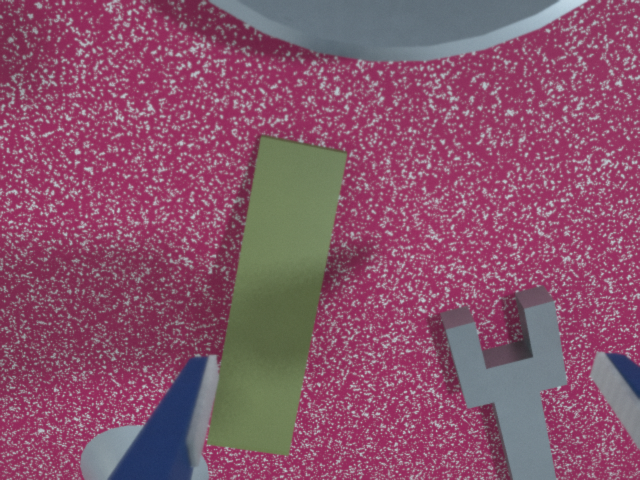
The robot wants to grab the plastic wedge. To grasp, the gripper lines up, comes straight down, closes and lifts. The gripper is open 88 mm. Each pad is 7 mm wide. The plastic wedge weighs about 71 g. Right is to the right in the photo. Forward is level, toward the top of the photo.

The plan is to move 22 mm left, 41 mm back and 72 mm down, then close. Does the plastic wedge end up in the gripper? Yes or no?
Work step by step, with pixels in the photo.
Open fingertips: [199, 324] and [426, 323]
Their height above the table: 17 mm
Way in: clear.
The fingers overlap it by 14 mm from their tips.
Width at the pads: 31 mm
Once gripped, the pads press on it about 10° from head-on.
Weight: about 71 g
Center of mass: [269, 323], 1 mm horizontally from the middle of where it's gripped
The pads can hold that.
Answer: Yes

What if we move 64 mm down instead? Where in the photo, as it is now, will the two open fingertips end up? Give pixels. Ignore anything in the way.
[247, 240] and [506, 238]

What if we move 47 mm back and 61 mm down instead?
[254, 355] and [489, 353]

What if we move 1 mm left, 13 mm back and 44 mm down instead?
[239, 307] and [515, 305]

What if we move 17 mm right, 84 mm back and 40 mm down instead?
[299, 470] and [534, 468]
